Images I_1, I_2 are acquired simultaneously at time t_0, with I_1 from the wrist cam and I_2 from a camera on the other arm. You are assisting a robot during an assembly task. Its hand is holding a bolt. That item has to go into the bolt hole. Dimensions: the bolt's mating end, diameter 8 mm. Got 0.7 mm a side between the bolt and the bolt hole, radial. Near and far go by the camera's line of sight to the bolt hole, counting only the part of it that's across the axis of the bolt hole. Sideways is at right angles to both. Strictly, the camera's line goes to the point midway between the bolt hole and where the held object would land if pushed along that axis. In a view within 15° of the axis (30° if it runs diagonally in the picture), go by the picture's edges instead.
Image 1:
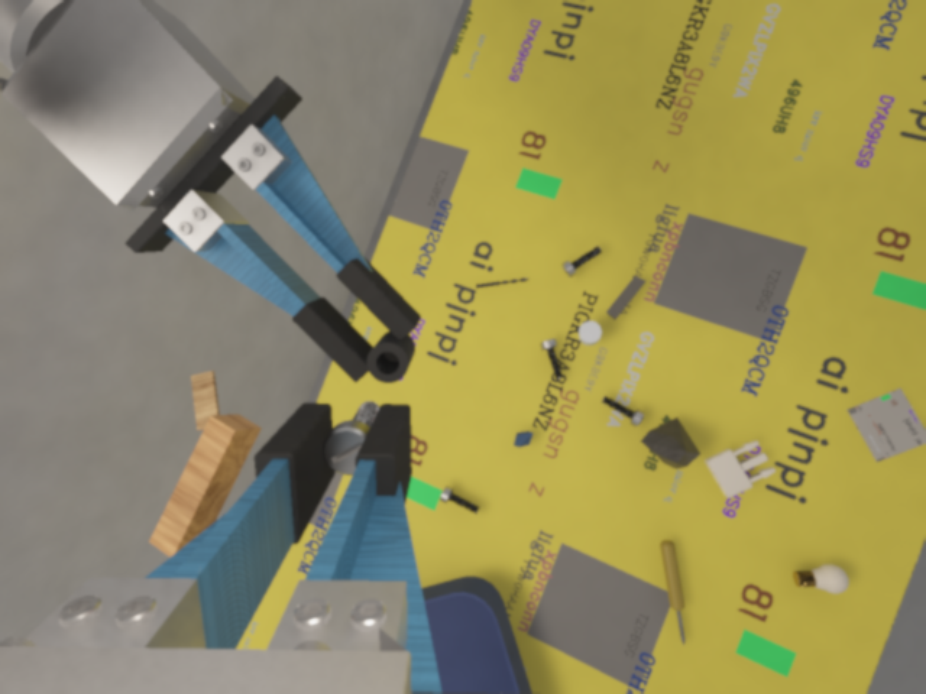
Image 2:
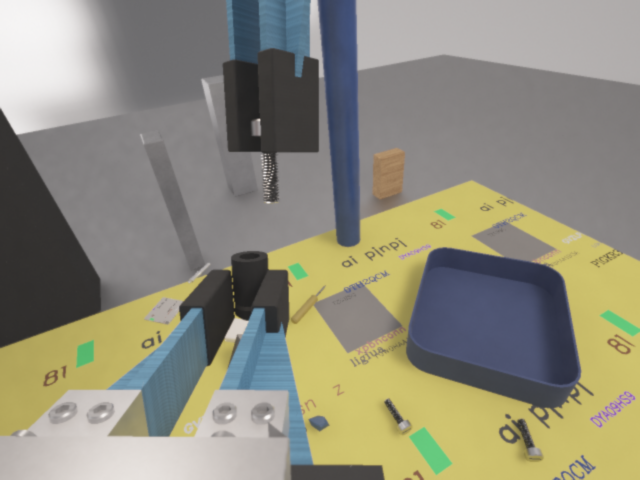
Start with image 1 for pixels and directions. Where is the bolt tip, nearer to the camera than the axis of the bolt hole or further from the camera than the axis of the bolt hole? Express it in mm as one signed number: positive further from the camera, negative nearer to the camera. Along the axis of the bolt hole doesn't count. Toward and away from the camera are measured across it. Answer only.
+11.5
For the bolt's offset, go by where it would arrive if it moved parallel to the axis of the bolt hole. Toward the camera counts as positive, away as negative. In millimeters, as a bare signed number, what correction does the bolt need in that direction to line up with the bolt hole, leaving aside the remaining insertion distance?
11.5
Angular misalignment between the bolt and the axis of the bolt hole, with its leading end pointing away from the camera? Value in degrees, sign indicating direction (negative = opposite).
0.0
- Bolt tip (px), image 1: (370, 410)
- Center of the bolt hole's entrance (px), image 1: (387, 363)
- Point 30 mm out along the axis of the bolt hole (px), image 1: (374, 385)
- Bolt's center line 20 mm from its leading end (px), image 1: (358, 432)
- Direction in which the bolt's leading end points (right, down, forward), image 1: [0.01, -0.22, 0.97]
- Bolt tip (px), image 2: (271, 202)
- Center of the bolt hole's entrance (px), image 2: (249, 256)
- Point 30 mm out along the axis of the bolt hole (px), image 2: (245, 190)
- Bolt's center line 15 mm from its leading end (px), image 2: (270, 168)
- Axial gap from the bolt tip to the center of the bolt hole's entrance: 23.7 mm
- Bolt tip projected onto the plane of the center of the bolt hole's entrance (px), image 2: (273, 252)
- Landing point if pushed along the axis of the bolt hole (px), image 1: (381, 390)
